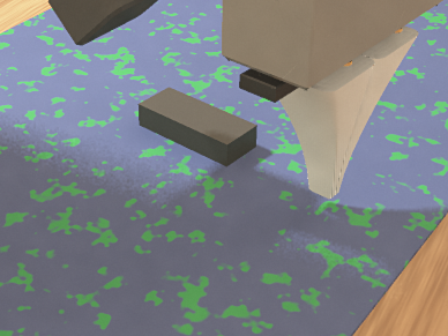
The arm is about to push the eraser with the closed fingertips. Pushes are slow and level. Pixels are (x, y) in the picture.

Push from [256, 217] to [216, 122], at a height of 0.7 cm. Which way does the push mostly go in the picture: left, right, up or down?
up

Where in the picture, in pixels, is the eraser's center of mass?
[196, 125]

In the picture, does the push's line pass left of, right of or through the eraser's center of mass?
Right of it

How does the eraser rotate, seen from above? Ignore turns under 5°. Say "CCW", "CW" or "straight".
CCW
